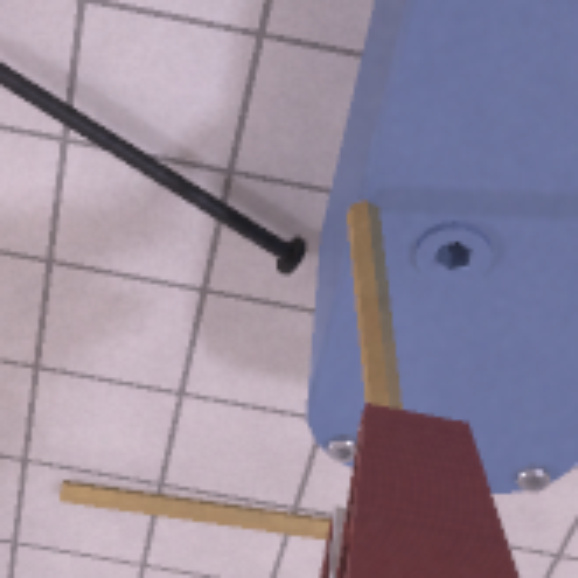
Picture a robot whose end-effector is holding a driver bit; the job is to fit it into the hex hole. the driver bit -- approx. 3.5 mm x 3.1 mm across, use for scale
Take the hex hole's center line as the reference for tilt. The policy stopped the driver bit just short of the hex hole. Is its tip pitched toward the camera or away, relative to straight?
Its tip is pitched toward the camera.

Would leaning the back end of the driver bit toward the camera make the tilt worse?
No

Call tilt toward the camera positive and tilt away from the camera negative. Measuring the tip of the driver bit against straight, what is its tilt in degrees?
+8.3°

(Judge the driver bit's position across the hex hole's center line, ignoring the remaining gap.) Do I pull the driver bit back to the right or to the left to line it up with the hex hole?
right

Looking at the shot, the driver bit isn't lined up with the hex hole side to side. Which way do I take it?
Right

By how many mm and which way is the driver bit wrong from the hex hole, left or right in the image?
9.6 mm left

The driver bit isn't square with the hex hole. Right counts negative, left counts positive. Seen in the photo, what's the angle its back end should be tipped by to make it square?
6.5°

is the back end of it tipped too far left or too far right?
right

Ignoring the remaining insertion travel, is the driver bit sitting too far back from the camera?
No.

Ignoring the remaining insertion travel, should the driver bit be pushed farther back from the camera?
Yes.

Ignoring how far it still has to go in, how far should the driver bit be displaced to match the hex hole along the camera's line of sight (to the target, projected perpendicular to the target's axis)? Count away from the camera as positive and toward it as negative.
+6.7 mm
